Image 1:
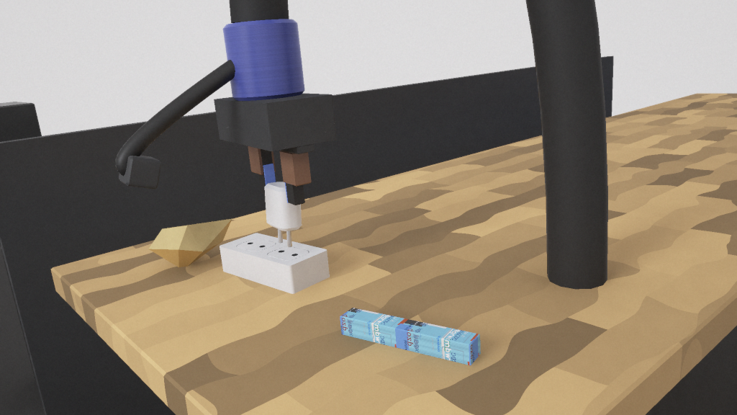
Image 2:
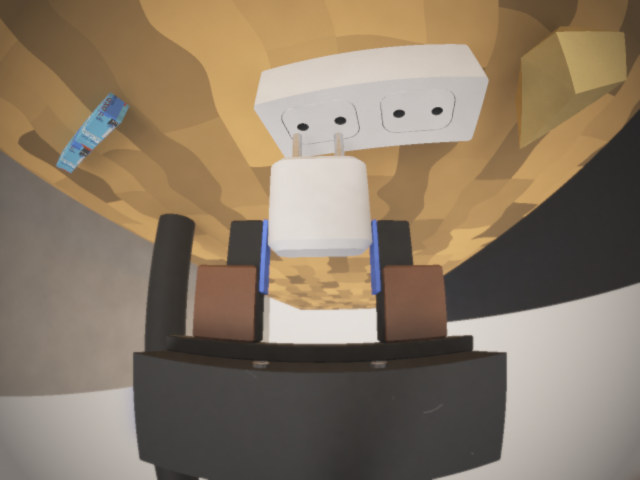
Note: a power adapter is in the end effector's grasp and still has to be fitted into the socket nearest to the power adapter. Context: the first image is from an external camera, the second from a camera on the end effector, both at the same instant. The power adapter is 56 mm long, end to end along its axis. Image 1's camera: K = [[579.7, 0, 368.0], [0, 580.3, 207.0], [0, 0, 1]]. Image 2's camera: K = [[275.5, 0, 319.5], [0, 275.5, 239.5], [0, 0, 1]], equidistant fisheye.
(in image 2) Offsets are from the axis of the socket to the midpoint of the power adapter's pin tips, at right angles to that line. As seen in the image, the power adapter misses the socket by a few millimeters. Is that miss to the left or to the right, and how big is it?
To the left, 1.7 mm
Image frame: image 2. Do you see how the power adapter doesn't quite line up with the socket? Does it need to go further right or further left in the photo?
It needs to go further right.
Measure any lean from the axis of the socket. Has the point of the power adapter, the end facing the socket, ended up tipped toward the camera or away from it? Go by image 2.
Toward the camera
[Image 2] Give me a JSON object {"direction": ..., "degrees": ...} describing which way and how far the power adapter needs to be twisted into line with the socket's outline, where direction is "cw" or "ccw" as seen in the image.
{"direction": "ccw", "degrees": 14}
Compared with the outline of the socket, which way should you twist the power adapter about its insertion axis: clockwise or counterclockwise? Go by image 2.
Twist it counterclockwise.
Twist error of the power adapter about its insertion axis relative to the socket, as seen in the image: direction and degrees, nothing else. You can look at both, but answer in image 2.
clockwise 14°
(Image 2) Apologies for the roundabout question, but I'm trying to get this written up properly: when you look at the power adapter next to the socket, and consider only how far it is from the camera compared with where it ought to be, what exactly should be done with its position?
Move it farther from the camera
